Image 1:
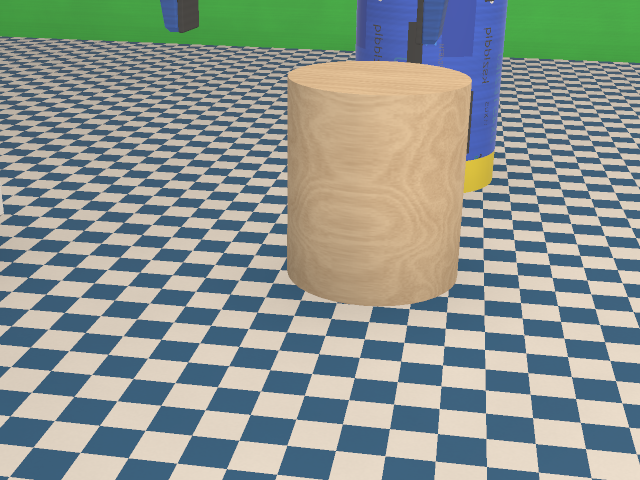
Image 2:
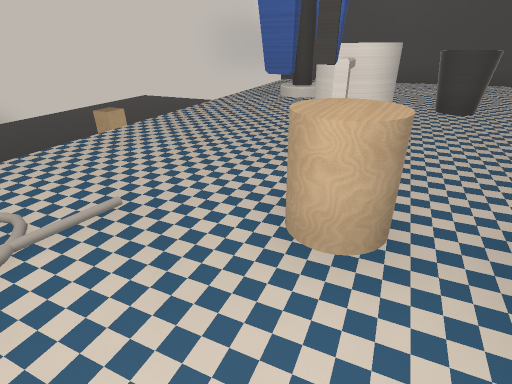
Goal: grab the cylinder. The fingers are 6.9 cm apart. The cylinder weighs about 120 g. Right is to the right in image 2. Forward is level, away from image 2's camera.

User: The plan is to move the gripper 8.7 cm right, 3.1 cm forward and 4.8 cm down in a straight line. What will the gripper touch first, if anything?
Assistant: The cylinder
